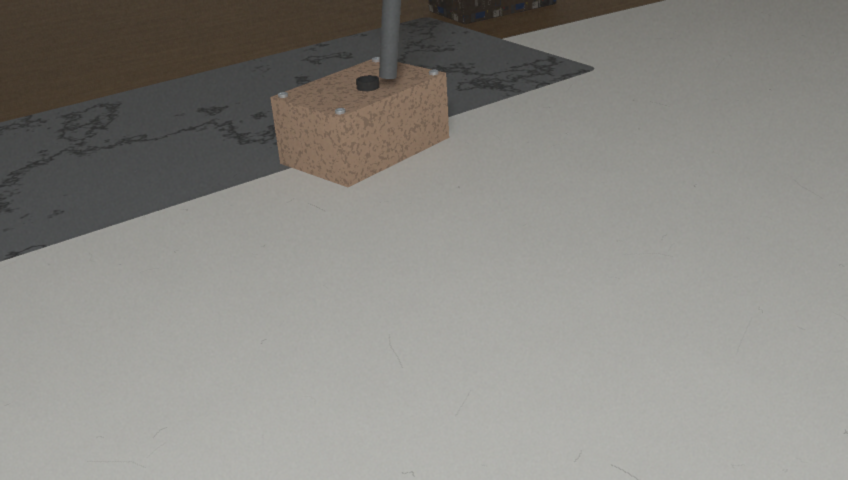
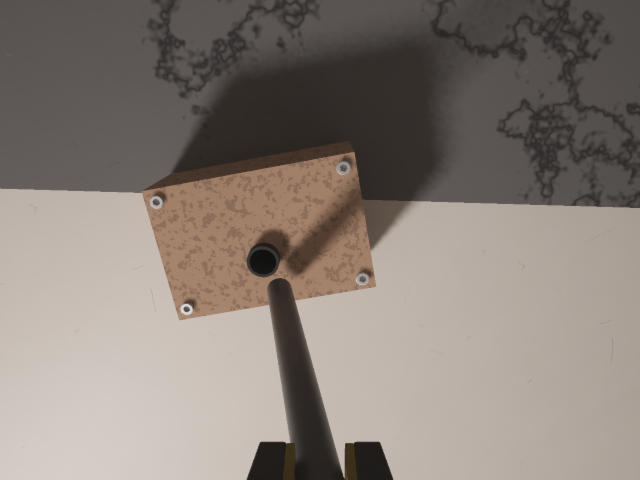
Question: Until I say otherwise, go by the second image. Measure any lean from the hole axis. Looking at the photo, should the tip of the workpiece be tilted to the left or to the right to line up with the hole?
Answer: To the right.
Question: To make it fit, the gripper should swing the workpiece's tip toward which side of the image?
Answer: Right
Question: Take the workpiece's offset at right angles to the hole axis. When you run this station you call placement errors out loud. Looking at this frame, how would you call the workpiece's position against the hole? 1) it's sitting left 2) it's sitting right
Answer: 2
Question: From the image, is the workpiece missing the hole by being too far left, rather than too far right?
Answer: No
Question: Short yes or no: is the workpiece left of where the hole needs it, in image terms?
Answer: No
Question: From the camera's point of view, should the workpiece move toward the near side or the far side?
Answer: Toward the near side.
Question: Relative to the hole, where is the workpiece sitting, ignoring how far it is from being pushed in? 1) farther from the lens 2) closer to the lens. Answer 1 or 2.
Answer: 1
